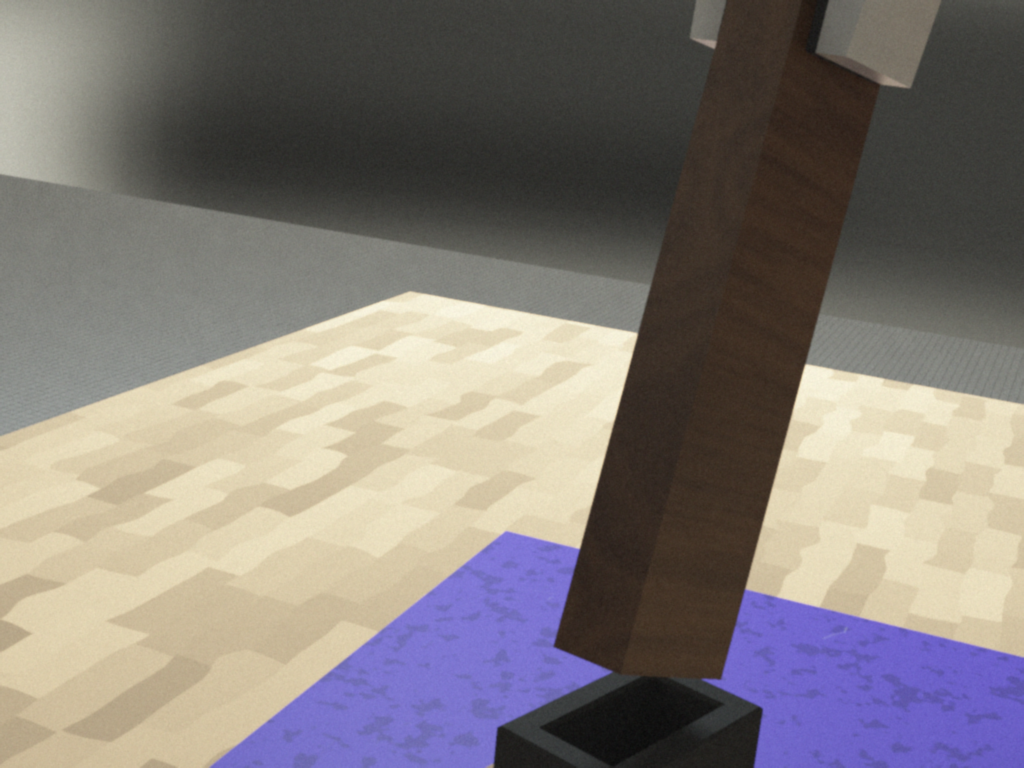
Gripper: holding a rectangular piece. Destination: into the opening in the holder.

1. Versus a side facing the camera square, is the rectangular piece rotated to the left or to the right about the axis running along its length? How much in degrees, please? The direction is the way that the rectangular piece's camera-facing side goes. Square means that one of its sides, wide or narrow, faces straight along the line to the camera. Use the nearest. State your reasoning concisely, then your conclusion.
Across its bottom, its midline runs from (607, 651) to (673, 677)
Square to the camera, that would run from (599, 652) to (680, 675)
So it's rolled about 33° to the left
Answer: left, 33°
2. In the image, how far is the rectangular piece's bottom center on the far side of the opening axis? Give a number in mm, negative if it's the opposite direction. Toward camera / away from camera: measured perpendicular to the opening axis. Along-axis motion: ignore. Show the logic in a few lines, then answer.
Bottom at (639, 664), opening at (634, 715)
Gap along the axis ≈ 10.3 mm
Pushed straight in, it lands at (631, 725)
Its miss has a component of 10.3 px nearer to the camera
Scale that way ≈ 3.23 px/mm
Offset = 10.3 / 3.23 = 3.2 mm
Answer: -3.2
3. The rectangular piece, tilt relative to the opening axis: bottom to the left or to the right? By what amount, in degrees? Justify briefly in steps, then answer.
Bottom at (639, 664)
50 mm back along its center line: (726, 340)
If it were straight, that would be at (680, 340)
The difference has a component of 47.4 px to the right
At about 6.98 px/mm, that's 47.4 / 6.98 = 6.8 mm
Its rear end leans asin(6.8 / 50) = 8° that way, so its bottom points to the left
Answer: left, 8°
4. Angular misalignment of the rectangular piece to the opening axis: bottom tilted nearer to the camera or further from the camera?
nearer
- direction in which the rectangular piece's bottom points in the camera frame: [-0.26, 0.96, -0.02]
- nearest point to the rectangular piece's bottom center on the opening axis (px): (642, 654)
